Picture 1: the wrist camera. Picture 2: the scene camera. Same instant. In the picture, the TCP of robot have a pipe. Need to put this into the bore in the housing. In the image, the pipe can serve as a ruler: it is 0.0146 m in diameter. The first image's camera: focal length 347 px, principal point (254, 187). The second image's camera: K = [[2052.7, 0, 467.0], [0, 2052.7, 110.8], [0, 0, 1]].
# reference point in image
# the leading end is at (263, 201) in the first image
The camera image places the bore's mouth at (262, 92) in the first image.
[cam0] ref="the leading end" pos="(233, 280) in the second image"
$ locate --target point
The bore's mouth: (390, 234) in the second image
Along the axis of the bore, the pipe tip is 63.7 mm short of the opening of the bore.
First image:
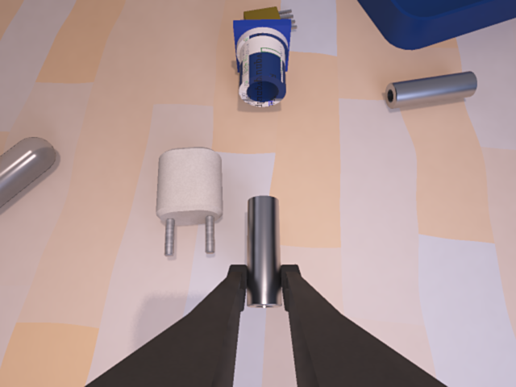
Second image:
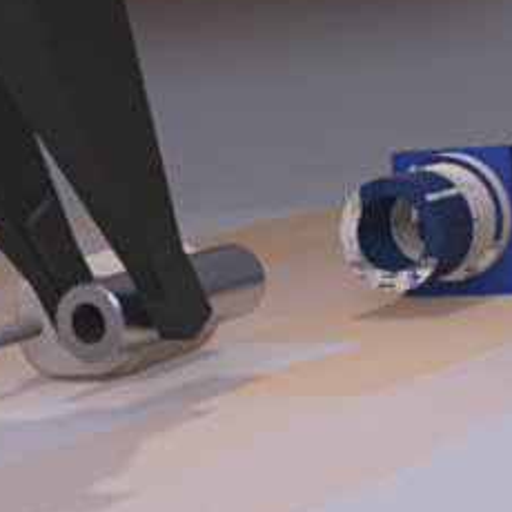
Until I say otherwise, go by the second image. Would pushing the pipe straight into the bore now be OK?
Yes. It's lined up and straight, so slide it straight in.
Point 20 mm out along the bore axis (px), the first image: (262, 123)
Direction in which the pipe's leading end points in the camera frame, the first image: [0.00, -0.92, 0.40]
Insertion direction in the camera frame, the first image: [0.00, -0.91, 0.41]
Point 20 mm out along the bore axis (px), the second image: (345, 247)
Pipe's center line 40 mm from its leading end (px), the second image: (110, 316)
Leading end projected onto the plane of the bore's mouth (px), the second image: (390, 234)
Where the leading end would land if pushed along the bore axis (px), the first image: (262, 92)
